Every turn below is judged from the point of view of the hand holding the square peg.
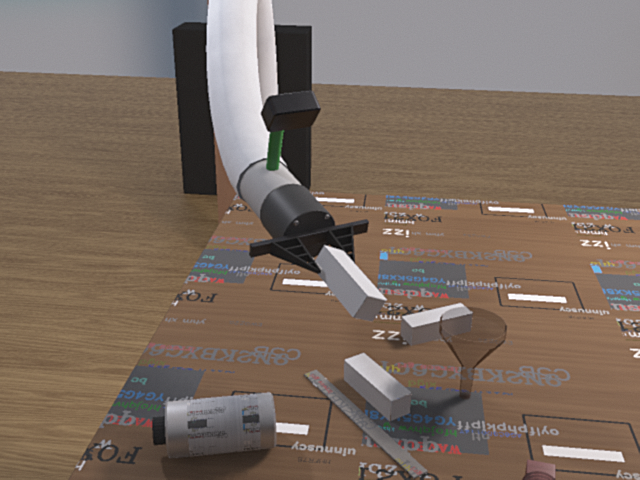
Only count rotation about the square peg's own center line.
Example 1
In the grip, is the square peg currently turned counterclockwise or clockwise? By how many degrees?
counterclockwise, 28°
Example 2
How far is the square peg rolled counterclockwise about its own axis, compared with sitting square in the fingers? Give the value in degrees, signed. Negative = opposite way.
28
